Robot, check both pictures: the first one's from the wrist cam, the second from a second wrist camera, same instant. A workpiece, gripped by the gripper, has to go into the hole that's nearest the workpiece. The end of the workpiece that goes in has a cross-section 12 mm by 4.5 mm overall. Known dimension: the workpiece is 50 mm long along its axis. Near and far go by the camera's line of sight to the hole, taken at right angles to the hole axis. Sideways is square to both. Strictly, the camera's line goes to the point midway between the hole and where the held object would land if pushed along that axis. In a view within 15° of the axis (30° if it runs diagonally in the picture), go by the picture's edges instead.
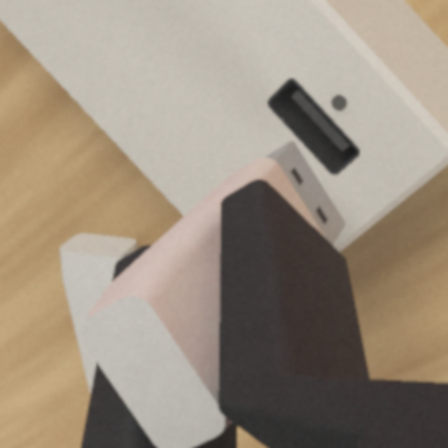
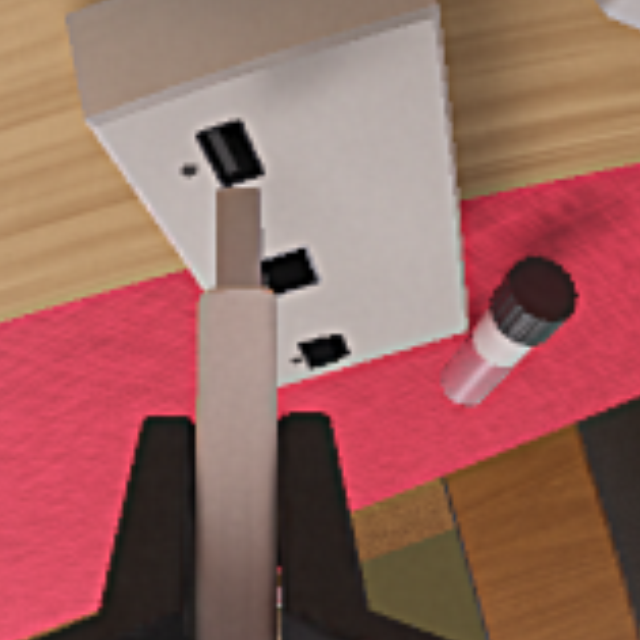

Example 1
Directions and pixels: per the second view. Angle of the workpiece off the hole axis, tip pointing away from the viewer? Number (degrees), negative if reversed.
0
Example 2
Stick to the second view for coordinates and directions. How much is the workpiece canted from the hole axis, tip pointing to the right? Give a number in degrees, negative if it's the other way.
13
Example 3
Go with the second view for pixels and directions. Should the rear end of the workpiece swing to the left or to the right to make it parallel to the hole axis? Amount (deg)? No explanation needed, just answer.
13 degrees right
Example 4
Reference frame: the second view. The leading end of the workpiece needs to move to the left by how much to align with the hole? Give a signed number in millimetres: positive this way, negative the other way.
-0.8
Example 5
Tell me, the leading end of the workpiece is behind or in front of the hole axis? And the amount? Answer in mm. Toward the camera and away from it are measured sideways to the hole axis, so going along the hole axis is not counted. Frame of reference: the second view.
4.9 mm in front
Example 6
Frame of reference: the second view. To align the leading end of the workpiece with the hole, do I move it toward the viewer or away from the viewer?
Away
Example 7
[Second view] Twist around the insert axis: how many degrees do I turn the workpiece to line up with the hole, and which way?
12°, counterclockwise
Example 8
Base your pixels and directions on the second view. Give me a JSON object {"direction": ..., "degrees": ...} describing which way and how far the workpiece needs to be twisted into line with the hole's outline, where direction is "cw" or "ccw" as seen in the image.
{"direction": "ccw", "degrees": 12}
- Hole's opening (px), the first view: [313, 127]
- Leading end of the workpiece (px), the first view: [305, 190]
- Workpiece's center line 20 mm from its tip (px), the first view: [259, 247]
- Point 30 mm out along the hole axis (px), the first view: [200, 229]
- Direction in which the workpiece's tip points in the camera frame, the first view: [0.30, -0.37, 0.88]
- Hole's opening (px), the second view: [231, 154]
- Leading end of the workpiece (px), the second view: [240, 214]
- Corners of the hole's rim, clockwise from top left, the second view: [196, 134], [238, 120], [262, 174], [224, 186]
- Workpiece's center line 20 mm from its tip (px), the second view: [239, 387]
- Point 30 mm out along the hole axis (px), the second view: [293, 383]
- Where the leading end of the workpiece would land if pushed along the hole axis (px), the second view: [218, 133]
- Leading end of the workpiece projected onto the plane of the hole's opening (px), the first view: [340, 154]
